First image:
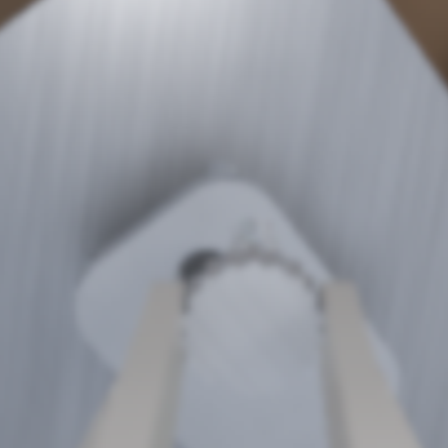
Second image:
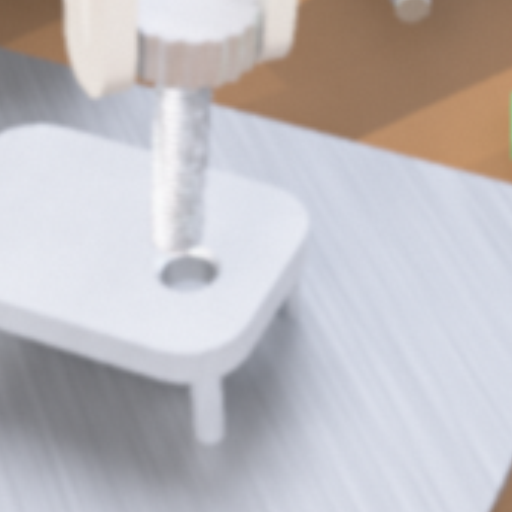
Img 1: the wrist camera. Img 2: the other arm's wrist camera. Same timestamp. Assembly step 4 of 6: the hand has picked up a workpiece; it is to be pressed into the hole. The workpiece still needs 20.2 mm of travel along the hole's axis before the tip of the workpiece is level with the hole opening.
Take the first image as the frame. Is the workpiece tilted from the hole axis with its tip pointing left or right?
right
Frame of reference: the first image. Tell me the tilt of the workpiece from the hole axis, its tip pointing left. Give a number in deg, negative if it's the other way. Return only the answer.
-6.5
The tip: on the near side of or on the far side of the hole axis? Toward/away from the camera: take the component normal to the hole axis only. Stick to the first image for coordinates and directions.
near side
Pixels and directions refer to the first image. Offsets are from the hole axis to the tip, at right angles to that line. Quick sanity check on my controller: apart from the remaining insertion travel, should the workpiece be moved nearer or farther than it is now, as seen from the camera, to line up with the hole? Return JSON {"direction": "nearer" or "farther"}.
{"direction": "farther"}
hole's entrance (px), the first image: (205, 275)
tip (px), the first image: (254, 238)
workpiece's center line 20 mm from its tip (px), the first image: (253, 278)
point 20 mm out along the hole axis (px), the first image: (213, 313)
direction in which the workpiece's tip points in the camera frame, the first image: [-0.13, -0.21, 0.97]
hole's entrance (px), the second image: (187, 268)
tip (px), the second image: (177, 239)
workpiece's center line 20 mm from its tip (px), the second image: (181, 129)
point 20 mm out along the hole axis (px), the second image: (179, 175)
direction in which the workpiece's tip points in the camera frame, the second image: [-0.11, 0.75, 0.65]
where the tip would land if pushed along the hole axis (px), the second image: (185, 334)
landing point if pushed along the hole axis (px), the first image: (242, 206)
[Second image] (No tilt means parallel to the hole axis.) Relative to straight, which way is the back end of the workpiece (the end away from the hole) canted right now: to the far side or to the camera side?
Far side
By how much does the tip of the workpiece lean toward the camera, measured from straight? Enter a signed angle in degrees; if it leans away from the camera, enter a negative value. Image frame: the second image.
3.0°
